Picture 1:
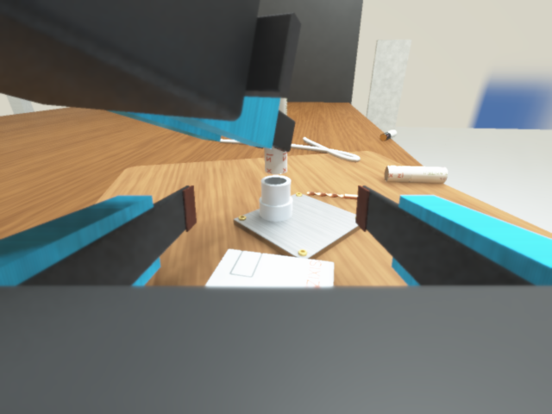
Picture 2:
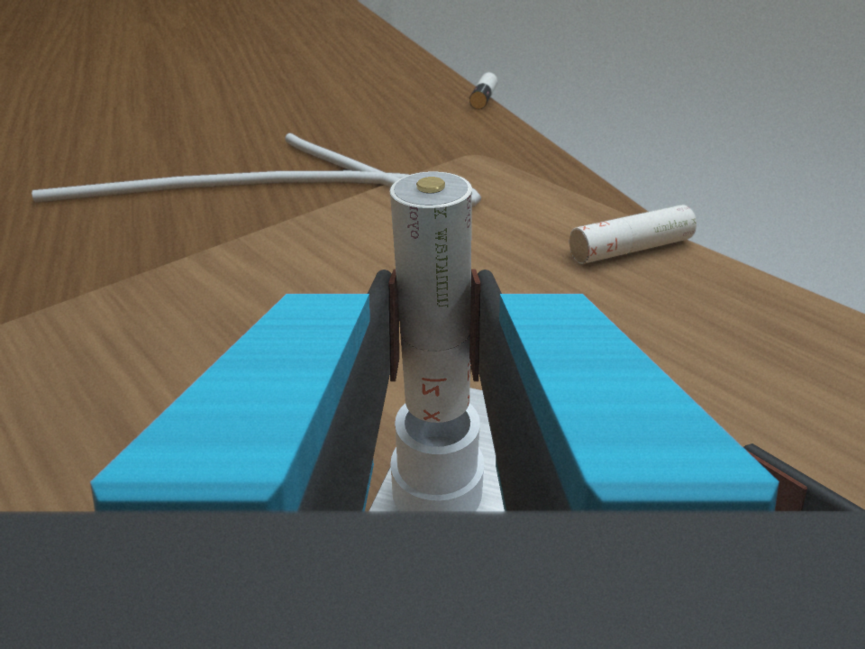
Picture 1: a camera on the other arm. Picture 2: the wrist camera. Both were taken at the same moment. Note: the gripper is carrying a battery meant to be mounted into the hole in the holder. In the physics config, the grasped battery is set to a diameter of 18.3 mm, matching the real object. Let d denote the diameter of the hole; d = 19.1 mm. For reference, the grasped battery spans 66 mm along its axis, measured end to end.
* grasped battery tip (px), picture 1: (276, 171)
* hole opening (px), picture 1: (275, 180)
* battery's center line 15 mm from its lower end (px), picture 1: (275, 153)
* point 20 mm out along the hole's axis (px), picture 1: (275, 156)
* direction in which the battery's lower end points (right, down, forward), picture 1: [0.02, 0.90, 0.43]
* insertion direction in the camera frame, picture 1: [0.00, 0.90, 0.44]
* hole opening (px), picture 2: (437, 421)
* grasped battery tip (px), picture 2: (437, 400)
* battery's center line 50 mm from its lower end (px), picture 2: (432, 246)
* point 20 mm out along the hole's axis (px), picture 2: (437, 369)
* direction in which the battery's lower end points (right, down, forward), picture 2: [0.03, 0.80, 0.60]
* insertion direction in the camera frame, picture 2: [0.00, 0.80, 0.60]
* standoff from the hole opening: 7.9 mm
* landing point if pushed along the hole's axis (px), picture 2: (437, 419)
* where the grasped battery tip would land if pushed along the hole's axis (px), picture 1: (276, 180)

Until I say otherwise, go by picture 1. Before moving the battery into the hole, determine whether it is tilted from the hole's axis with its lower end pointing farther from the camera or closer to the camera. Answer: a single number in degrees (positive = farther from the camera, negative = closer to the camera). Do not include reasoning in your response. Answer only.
-1

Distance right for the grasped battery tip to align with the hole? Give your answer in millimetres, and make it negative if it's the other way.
-0.4

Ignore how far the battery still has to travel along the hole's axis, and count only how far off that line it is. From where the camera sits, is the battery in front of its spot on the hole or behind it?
behind

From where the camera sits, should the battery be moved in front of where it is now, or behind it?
in front

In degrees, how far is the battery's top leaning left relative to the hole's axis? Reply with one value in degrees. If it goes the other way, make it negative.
1
